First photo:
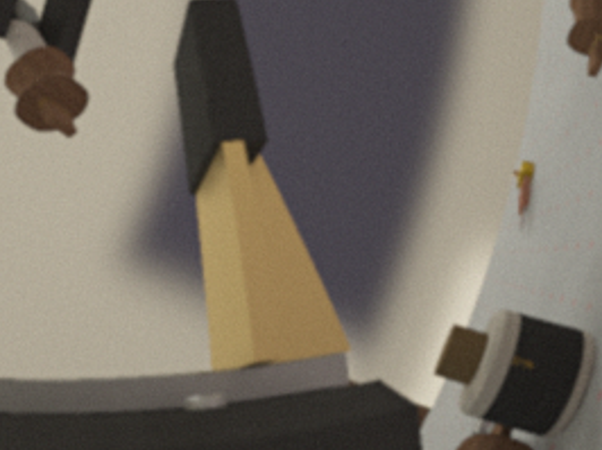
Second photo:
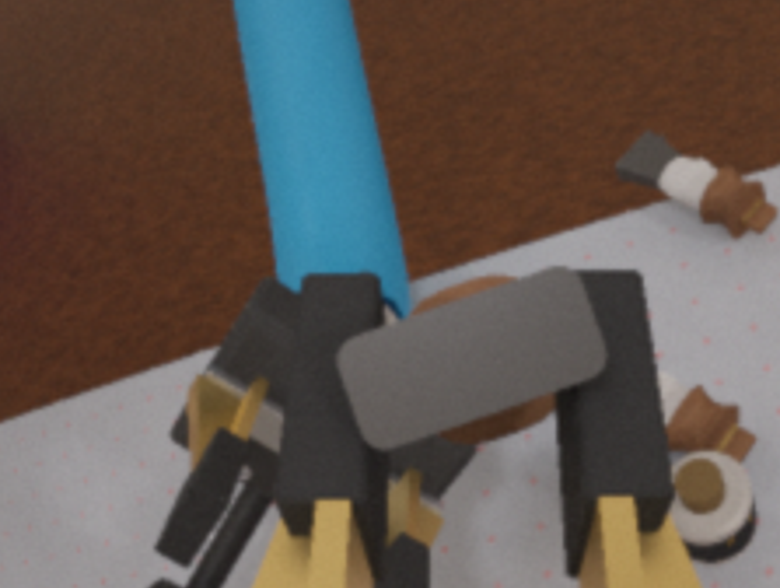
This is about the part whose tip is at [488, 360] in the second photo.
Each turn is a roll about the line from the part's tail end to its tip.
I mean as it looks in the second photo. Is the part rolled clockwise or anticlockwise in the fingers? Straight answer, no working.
anticlockwise
